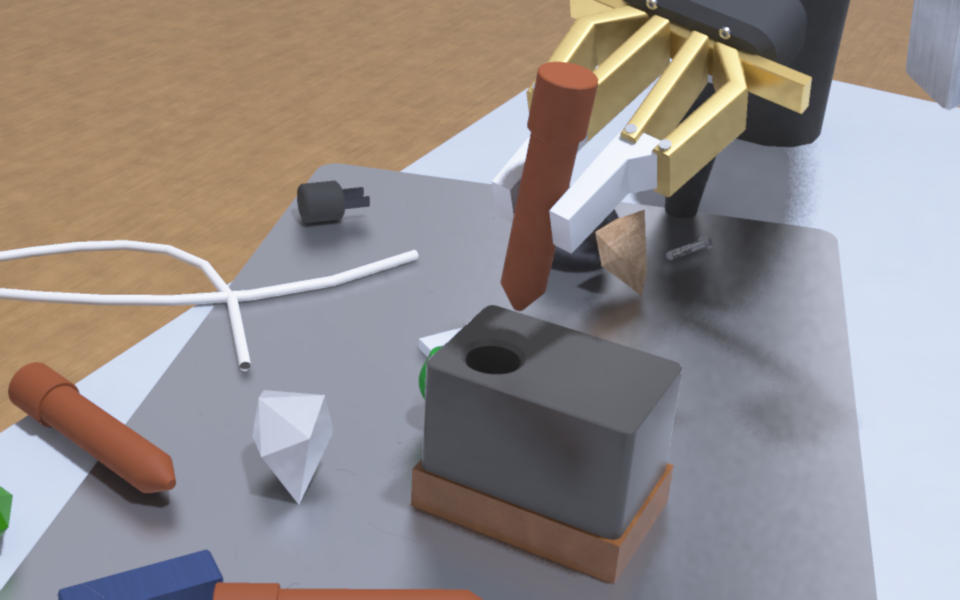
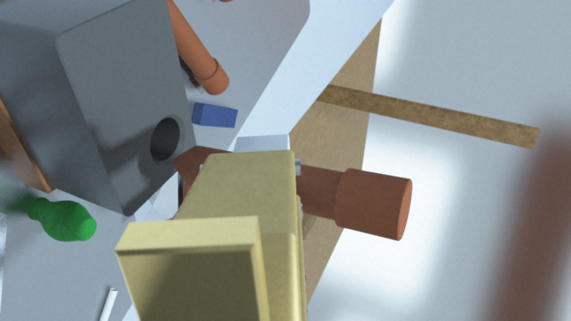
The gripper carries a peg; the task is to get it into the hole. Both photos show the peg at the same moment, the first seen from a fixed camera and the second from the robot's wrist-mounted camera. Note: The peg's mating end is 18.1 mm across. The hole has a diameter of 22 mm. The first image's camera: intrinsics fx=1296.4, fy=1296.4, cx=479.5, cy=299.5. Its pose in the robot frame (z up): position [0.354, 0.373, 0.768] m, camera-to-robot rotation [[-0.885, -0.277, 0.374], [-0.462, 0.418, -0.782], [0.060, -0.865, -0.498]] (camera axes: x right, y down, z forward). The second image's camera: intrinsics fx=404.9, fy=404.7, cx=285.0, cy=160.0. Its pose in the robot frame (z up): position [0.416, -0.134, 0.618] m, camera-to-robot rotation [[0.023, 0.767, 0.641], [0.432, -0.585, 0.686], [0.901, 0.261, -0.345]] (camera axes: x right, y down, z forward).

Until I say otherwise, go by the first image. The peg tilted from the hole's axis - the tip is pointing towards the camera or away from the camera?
Away

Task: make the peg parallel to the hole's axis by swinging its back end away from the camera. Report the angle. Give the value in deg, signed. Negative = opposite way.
3.3

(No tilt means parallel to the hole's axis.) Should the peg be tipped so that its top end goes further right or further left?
left

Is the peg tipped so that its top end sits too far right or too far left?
right

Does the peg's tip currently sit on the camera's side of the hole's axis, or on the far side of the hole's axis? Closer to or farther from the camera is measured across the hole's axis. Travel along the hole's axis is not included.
Far side

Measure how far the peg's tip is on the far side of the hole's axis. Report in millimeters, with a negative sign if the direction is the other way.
11.9

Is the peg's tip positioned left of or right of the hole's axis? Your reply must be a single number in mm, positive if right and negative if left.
8.3

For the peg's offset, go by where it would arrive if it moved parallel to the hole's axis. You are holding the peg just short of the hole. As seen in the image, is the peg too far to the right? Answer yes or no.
Yes
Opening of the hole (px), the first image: (493, 356)
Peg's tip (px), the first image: (518, 307)
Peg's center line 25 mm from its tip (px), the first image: (529, 254)
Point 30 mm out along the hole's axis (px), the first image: (498, 289)
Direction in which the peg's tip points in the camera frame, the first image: [-0.16, 0.82, 0.55]
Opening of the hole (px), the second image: (168, 140)
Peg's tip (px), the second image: (176, 161)
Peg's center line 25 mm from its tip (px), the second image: (223, 171)
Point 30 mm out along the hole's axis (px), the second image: (220, 156)
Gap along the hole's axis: 16.0 mm
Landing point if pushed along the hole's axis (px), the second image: (148, 152)
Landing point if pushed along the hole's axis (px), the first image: (515, 342)
